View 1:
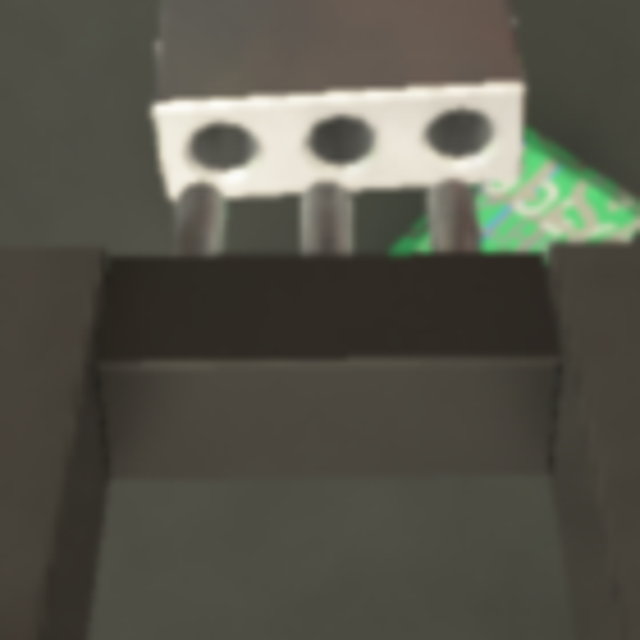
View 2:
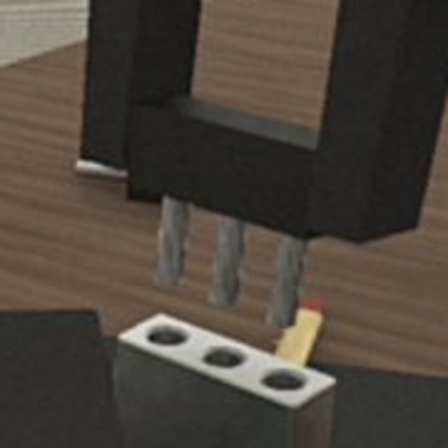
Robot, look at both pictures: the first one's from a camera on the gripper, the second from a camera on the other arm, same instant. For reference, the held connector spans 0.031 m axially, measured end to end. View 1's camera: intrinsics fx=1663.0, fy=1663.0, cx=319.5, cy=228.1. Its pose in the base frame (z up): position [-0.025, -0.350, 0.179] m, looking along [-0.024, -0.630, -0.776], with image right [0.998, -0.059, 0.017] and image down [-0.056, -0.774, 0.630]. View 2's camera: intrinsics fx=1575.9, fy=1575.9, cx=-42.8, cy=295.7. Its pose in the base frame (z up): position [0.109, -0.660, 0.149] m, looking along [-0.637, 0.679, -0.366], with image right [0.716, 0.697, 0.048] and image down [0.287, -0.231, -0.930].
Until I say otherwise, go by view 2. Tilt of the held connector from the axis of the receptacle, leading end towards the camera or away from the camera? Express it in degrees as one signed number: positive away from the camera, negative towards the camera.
-7
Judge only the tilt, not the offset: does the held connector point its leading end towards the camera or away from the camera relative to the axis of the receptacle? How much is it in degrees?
Towards, 7°
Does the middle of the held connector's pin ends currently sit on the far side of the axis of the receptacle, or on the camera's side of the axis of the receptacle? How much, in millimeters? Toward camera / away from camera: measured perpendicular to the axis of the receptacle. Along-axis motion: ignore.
Far side, 2.1 mm
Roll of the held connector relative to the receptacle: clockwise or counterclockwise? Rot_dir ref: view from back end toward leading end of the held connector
Clockwise
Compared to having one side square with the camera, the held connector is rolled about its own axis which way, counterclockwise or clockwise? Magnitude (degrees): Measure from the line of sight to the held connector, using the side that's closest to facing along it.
Clockwise, 35°
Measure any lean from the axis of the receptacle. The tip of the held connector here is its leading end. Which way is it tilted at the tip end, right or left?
left
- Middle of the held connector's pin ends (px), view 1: x=326, y=199
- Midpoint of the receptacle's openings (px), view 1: x=341, y=145
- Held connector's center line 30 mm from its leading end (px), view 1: x=328, y=413
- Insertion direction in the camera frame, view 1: [-0.02, -0.70, 0.72]
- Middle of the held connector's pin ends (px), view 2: x=222, y=301
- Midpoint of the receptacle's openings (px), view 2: x=223, y=356
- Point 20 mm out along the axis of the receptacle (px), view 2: x=230, y=248
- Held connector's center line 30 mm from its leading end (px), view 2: x=246, y=127
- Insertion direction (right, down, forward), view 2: [0.01, 0.91, 0.42]
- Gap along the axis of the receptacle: 9.3 mm
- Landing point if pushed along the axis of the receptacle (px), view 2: x=219, y=350
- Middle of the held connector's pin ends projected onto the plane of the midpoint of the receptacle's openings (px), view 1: x=324, y=136
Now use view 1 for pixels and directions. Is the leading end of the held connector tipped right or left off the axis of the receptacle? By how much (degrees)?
Right, 1°
